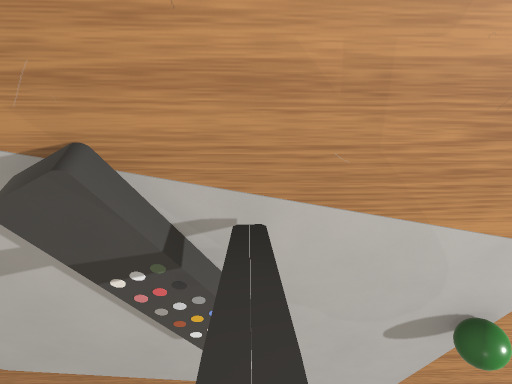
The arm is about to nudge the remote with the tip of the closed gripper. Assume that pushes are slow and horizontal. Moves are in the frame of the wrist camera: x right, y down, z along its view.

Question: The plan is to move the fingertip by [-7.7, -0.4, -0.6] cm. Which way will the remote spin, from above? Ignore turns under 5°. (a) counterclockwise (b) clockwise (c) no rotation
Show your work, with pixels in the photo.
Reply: The push goes from [249, 227] to [69, 219].
In the photo, it goes mostly left.
The center of mass is at [168, 280].
The push's line passes above the center of mass.
Pushing left, above the center of mass, turns it counterclockwise.
Answer: a
